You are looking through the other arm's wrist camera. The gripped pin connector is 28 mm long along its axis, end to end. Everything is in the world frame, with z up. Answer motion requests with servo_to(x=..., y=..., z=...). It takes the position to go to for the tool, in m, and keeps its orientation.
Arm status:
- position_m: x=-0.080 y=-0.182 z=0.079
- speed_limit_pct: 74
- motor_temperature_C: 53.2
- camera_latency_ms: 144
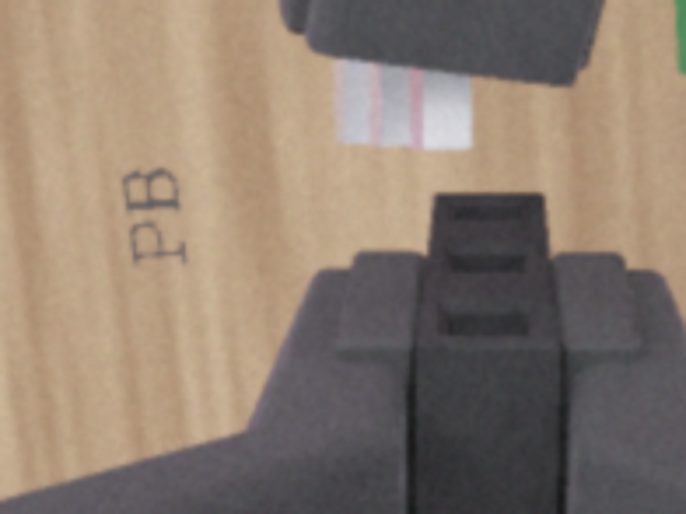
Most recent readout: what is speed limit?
74%

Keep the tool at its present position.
servo_to(x=-0.080, y=-0.182, z=0.079)
